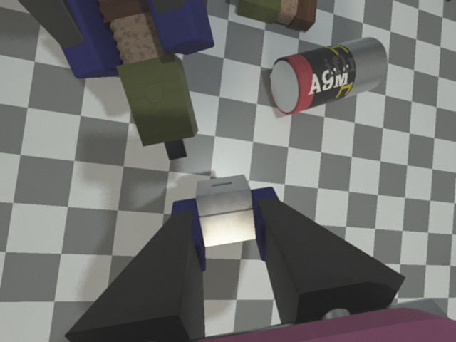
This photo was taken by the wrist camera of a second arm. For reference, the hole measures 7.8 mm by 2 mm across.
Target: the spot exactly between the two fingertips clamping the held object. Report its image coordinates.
(148, 61)
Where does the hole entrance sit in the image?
(221, 183)
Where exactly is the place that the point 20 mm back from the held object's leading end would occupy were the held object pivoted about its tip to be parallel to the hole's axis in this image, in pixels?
(166, 102)
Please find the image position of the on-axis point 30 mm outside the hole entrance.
(210, 107)
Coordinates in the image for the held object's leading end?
(178, 158)
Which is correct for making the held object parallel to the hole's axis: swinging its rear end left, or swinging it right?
right
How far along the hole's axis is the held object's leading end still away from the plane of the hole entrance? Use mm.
13.6 mm
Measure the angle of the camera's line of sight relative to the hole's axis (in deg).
67 degrees
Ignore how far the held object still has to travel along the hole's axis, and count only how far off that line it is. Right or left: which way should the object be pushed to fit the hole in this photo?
It should be pushed to the right.
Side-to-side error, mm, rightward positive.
-14.7 mm
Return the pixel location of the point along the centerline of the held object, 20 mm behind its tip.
(162, 102)
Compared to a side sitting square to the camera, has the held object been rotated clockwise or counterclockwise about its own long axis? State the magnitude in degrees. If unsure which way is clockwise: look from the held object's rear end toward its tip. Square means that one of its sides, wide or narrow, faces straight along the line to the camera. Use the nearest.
clockwise, 15 degrees
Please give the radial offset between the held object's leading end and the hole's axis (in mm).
14.7 mm
